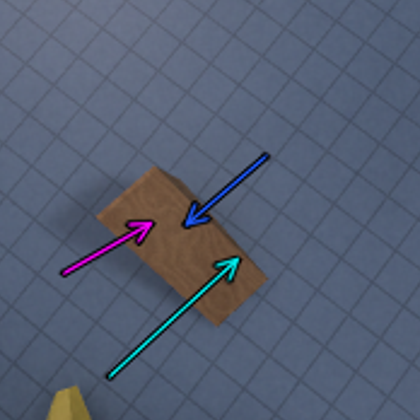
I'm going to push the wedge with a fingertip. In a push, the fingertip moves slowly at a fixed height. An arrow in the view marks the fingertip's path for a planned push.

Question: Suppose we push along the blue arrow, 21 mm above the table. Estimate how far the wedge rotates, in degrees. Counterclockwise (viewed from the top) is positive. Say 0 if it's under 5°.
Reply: 0
